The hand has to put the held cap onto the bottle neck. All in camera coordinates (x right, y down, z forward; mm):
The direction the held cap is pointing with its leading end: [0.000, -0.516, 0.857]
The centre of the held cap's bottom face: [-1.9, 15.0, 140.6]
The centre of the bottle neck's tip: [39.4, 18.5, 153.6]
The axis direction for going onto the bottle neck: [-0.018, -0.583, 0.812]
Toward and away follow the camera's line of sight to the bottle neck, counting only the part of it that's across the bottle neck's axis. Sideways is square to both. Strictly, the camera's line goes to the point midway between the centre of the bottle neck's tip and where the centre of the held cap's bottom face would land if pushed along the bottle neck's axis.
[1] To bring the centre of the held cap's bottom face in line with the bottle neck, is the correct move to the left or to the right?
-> right

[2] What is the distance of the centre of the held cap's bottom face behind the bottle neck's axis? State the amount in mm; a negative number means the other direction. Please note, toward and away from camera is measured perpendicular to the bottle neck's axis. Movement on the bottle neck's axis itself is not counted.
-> -19

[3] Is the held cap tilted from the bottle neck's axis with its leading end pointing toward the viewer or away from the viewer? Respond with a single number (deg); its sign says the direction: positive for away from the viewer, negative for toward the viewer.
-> +5
